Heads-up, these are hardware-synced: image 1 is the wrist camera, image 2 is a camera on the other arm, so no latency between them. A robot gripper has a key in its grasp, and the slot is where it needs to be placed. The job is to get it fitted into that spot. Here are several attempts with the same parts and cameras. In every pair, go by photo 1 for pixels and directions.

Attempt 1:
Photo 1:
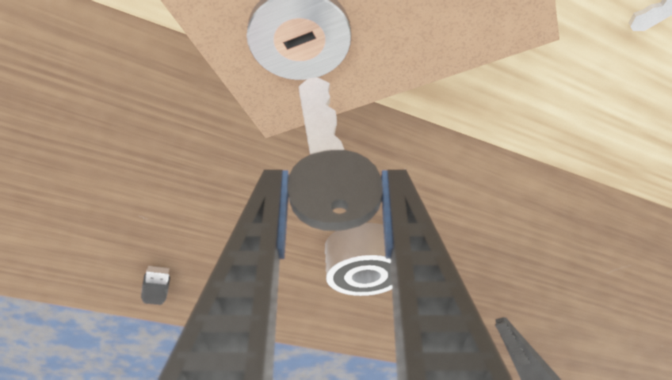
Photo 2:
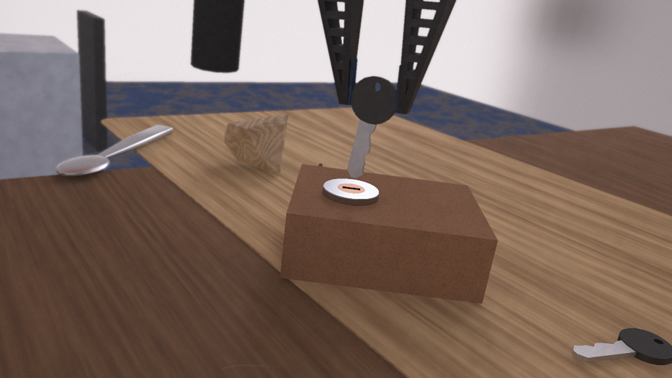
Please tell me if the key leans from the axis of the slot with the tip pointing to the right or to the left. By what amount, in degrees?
left, 6°

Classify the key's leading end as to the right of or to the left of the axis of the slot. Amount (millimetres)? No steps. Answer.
right, 3.5 mm

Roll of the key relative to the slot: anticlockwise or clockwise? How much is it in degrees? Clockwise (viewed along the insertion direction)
clockwise, 23°

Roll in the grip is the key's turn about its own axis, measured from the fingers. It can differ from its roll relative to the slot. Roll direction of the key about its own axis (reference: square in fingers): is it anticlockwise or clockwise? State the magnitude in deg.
0°

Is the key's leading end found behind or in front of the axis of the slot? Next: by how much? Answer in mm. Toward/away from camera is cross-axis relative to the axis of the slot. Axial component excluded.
behind, 7.2 mm

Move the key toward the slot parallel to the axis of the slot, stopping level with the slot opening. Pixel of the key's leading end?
[312, 60]

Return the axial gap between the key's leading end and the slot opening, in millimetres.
9.1 mm

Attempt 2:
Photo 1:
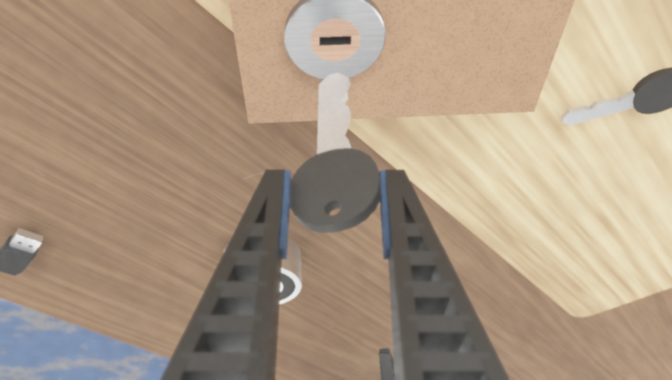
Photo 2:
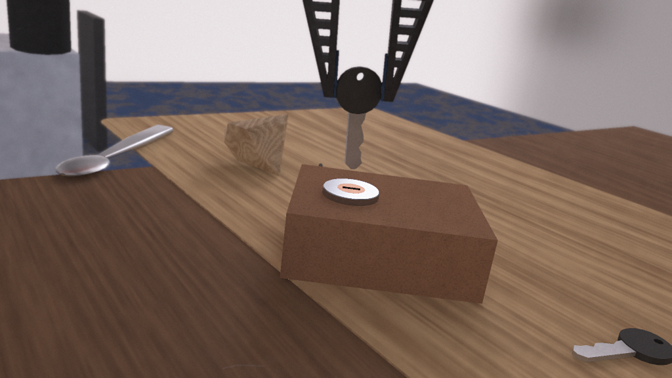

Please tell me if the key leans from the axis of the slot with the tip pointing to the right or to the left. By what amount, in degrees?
right, 4°

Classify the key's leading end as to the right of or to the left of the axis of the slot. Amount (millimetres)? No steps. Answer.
left, 1.1 mm

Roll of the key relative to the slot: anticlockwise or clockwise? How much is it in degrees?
anticlockwise, 17°

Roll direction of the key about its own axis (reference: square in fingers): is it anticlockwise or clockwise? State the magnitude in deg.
anticlockwise, 17°

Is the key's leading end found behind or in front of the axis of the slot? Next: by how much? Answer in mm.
behind, 3.5 mm

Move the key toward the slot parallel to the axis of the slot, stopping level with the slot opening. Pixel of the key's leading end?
[332, 51]

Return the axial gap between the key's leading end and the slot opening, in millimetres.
12.0 mm

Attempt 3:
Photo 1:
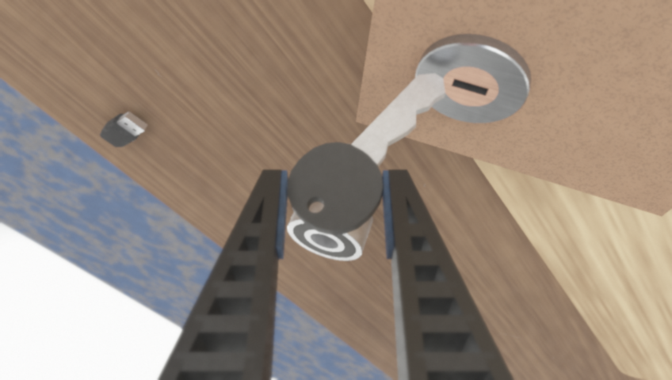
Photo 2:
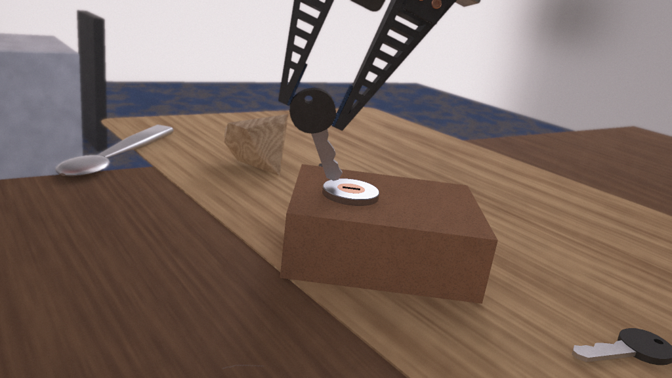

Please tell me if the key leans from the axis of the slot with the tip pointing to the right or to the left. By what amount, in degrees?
right, 24°

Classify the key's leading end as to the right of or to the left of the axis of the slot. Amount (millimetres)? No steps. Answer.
left, 8.3 mm

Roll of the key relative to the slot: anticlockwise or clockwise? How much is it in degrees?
anticlockwise, 5°

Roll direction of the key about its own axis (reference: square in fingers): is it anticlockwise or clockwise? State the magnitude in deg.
anticlockwise, 7°

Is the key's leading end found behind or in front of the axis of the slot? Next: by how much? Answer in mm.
in front, 3.3 mm

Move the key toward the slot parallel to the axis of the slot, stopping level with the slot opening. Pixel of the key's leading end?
[441, 70]

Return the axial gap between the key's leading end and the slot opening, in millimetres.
2.9 mm

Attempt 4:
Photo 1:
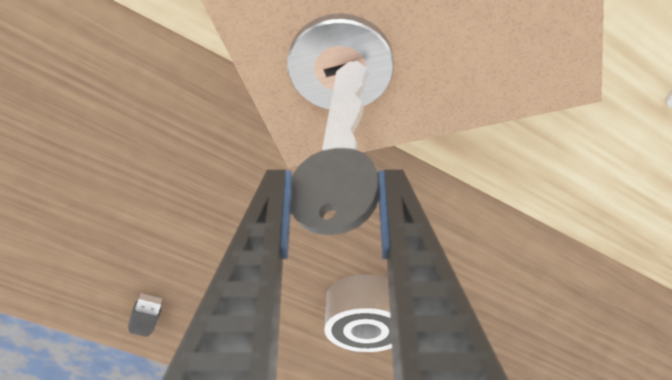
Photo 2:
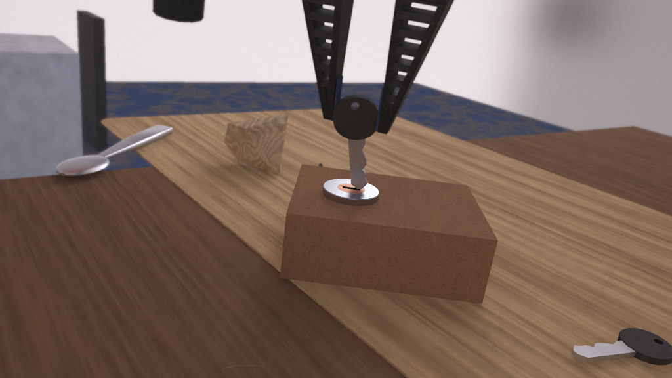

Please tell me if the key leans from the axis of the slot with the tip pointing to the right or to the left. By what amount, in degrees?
right, 6°

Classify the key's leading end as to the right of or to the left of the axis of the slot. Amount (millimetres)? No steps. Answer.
right, 3.8 mm

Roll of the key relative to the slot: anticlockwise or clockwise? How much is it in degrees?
clockwise, 2°

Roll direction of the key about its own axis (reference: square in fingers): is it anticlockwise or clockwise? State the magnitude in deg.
anticlockwise, 17°

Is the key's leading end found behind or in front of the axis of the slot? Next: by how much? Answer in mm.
in front, 2.1 mm

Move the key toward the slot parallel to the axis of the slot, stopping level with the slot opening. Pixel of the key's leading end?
[354, 63]

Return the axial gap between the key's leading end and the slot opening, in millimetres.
0.6 mm

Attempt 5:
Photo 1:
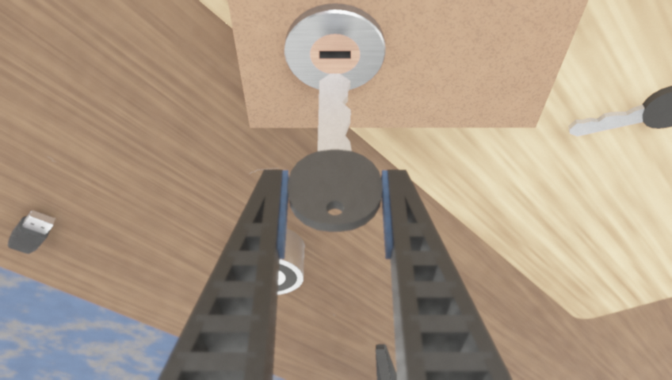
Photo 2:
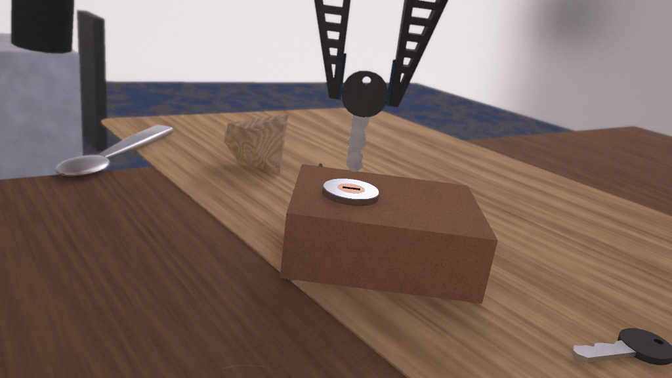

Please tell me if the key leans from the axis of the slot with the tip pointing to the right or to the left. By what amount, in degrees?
0°

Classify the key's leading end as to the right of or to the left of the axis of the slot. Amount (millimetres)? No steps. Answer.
0.0 mm

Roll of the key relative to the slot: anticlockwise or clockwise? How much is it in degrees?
0°

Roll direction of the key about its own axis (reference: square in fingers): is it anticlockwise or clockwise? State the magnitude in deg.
0°

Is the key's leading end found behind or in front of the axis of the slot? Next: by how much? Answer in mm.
0.0 mm

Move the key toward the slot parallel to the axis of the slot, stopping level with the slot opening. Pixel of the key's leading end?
[335, 54]

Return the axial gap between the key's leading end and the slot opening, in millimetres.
9.6 mm
